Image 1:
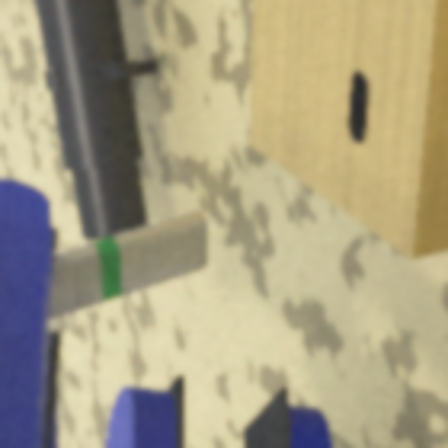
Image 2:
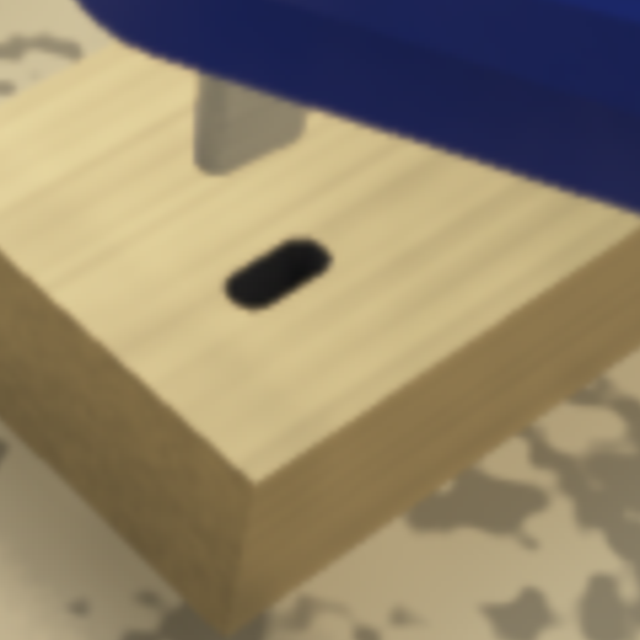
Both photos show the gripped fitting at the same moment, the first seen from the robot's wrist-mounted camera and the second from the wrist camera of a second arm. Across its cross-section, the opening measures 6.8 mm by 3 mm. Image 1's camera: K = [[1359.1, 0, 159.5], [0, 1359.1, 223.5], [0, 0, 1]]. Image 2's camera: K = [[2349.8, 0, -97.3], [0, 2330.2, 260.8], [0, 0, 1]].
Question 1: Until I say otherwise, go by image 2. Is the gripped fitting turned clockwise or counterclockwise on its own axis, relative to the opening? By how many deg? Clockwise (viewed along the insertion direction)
Clockwise, 9°
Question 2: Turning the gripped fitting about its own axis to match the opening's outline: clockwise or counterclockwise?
Counterclockwise
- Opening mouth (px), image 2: (277, 273)
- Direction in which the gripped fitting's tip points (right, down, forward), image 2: [0.07, 0.62, 0.78]
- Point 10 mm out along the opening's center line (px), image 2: (302, 144)
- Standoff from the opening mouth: 17.4 mm
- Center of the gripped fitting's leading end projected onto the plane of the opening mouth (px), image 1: (372, 201)
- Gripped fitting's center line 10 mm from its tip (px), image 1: (96, 273)
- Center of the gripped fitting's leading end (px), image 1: (202, 239)
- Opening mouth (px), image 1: (358, 107)
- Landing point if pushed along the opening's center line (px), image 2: (211, 378)
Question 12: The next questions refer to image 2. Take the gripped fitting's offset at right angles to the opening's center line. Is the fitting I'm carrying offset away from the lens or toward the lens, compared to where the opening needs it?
It's offset toward the lens.
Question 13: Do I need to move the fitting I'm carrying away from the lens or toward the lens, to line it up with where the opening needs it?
I need to move it away from the lens.
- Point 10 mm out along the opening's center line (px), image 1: (261, 125)
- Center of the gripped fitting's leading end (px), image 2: (249, 145)
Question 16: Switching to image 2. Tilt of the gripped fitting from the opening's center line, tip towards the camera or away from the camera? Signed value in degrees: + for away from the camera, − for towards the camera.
5
